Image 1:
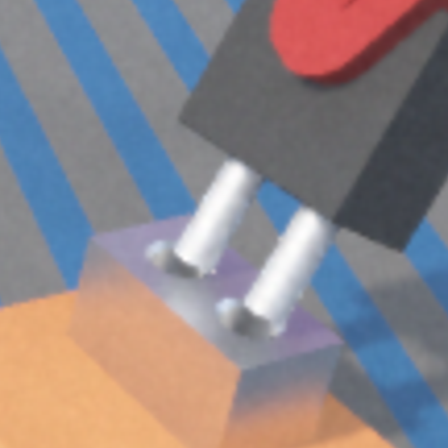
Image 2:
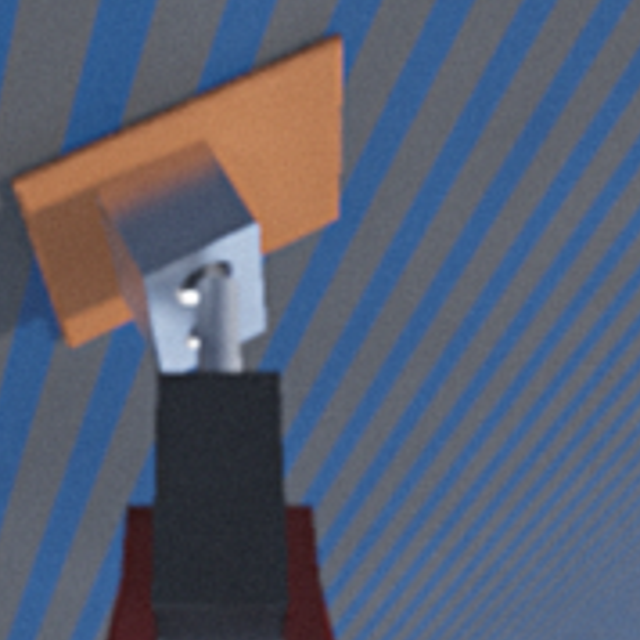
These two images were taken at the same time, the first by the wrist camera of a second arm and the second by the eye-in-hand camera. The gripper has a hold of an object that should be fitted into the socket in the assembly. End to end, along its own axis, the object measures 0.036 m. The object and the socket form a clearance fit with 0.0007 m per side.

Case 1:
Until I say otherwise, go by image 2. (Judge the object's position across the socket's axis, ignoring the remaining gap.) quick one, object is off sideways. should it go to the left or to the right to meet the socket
to the left
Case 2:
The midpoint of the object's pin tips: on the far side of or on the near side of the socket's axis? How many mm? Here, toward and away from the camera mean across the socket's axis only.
Near side, 2.1 mm
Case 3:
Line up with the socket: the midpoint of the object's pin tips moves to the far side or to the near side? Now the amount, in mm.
Far side, 2.1 mm
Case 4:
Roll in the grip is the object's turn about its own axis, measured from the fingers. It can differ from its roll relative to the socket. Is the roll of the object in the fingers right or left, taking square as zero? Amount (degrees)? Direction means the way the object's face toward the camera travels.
0°
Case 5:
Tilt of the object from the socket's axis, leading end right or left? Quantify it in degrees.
Right, 27°
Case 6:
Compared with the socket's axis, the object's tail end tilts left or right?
Left
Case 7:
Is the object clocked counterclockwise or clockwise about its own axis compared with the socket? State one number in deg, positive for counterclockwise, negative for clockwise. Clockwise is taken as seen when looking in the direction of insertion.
-2
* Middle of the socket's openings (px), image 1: (214, 287)
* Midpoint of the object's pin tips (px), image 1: (227, 286)
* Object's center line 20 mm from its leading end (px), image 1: (324, 122)
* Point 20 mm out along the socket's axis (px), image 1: (259, 126)
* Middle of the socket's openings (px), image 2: (208, 305)
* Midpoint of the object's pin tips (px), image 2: (217, 306)
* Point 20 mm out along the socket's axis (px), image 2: (290, 449)
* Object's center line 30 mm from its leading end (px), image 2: (219, 575)
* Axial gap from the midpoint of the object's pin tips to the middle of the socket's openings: 1.7 mm
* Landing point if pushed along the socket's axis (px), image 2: (211, 294)
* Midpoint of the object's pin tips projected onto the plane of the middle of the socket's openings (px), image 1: (223, 300)
